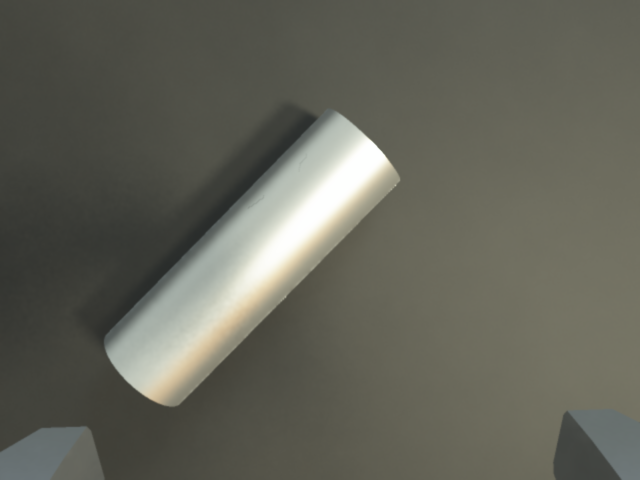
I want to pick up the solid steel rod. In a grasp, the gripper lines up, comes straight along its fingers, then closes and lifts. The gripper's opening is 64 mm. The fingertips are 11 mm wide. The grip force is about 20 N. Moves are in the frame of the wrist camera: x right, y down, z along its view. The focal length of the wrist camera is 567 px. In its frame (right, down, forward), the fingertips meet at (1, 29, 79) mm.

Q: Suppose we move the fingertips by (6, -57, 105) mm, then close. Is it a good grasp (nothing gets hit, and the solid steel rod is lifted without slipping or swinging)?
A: No.

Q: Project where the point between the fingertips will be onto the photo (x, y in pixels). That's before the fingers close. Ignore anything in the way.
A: (341, 154)
